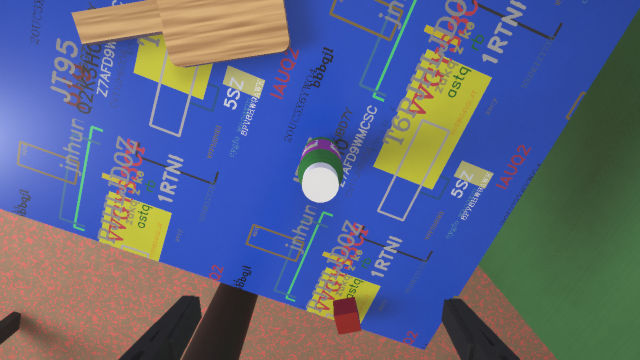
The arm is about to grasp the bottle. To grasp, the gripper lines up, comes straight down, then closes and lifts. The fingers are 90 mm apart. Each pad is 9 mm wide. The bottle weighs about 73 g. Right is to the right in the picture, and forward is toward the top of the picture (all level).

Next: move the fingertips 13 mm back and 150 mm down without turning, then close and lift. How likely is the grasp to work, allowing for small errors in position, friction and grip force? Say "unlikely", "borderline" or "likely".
unlikely

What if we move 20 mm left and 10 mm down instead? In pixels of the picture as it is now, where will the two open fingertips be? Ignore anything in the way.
(162, 288) and (384, 291)

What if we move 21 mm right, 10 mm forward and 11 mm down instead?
(261, 266) and (489, 268)

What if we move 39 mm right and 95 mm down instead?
(312, 208) and (449, 209)
